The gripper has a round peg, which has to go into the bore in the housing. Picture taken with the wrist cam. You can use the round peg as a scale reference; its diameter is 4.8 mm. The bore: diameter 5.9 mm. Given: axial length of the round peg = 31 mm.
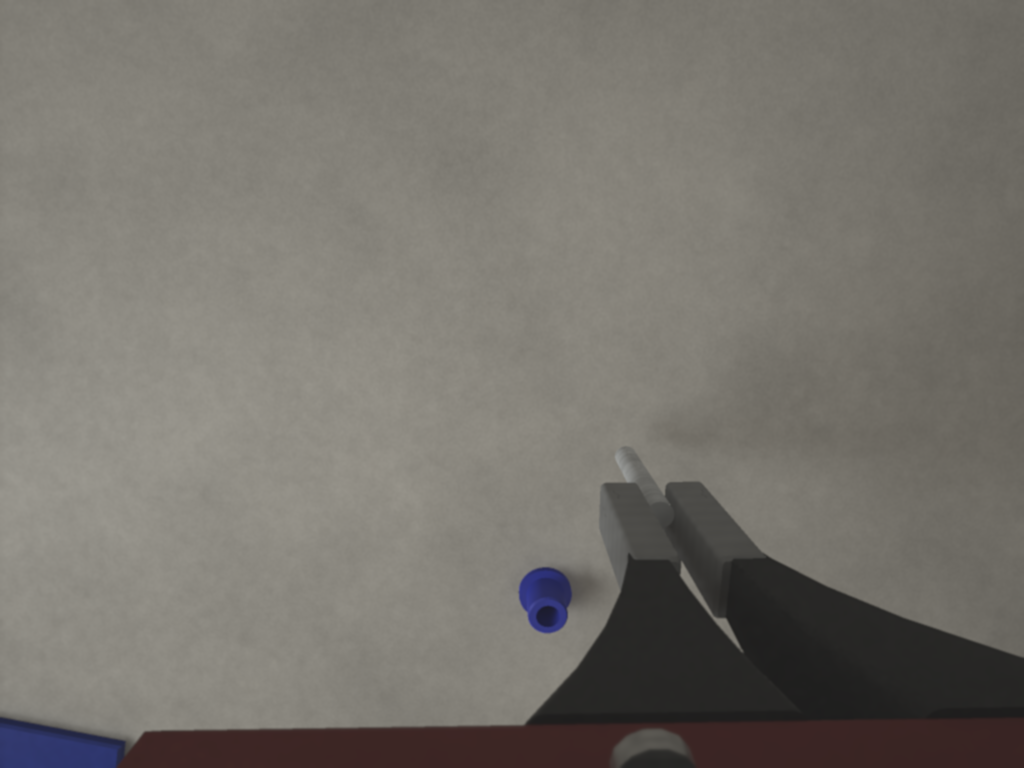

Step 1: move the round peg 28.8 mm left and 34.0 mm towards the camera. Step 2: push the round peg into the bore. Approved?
Not yet. That move goes the wrong way. Tilt the round peg's back end 2.4 degrees right, pivoting on its leading end. Move the round peg 28.8 mm left and 34.0 mm away from the camera. Then slide it straight in.
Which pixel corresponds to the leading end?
(625, 456)
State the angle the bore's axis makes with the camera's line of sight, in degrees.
35.8
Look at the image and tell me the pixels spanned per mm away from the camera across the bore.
3.7
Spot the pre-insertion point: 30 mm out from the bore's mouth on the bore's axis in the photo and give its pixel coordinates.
(560, 720)
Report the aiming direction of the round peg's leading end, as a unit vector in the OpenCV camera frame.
[0.04, -0.18, 0.98]
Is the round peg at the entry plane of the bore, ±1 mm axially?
yes
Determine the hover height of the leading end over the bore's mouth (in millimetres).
0.3
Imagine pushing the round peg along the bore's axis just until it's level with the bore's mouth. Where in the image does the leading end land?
(625, 455)
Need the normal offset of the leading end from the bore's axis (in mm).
44.5
